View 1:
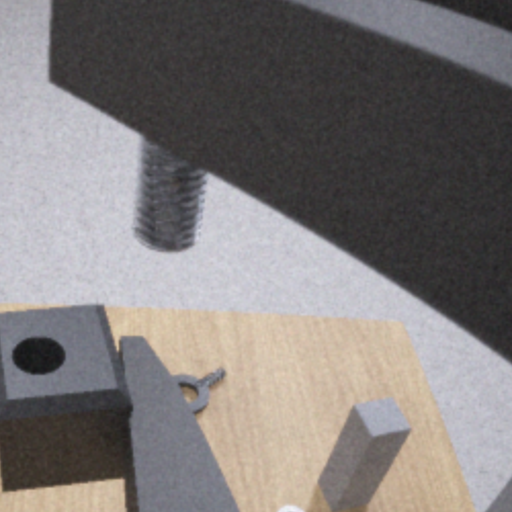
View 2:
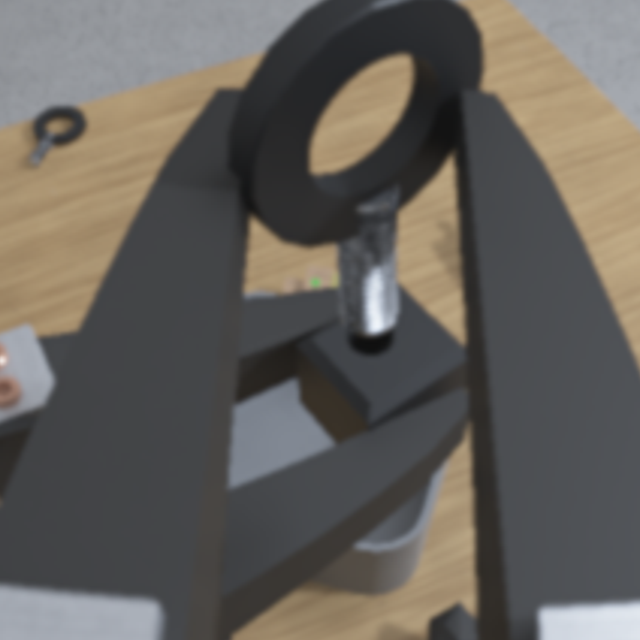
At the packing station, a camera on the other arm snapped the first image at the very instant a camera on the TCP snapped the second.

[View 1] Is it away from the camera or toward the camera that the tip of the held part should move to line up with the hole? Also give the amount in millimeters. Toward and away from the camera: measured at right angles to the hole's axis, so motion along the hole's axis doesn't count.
away, 8.5 mm
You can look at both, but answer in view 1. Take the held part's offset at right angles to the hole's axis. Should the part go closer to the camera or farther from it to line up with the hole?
Farther
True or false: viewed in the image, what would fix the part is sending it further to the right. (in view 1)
False
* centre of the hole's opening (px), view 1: (38, 355)
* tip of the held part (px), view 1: (165, 233)
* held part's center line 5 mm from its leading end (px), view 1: (169, 197)
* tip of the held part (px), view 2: (368, 312)
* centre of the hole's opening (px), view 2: (370, 336)
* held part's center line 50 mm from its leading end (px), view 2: (361, 13)
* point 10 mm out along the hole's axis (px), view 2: (372, 300)
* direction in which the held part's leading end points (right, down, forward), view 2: [0.03, 0.70, 0.71]
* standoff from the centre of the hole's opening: 30.0 mm
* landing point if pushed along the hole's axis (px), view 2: (363, 425)
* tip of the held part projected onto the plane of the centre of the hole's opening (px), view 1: (140, 404)
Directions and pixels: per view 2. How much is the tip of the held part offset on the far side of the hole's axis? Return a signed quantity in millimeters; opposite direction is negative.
-17.7
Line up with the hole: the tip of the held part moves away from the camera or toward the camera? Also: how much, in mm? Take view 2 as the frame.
away, 17.7 mm
